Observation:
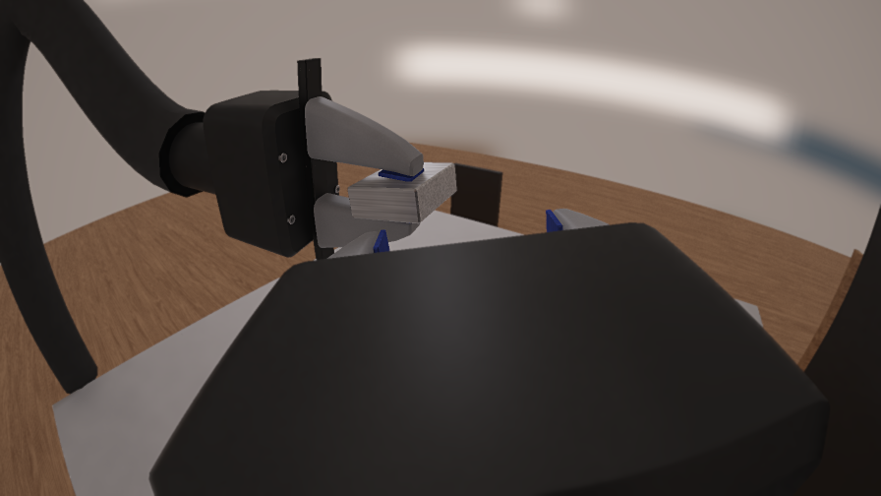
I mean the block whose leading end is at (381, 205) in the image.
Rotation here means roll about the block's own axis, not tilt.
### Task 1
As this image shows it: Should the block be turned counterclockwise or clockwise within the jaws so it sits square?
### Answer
clockwise
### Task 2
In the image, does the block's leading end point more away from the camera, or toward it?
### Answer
toward
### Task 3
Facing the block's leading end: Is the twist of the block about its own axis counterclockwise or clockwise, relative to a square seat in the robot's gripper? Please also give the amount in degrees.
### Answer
9.9° counterclockwise
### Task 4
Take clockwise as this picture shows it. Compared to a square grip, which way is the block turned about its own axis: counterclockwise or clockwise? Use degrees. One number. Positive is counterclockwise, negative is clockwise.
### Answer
+9.9
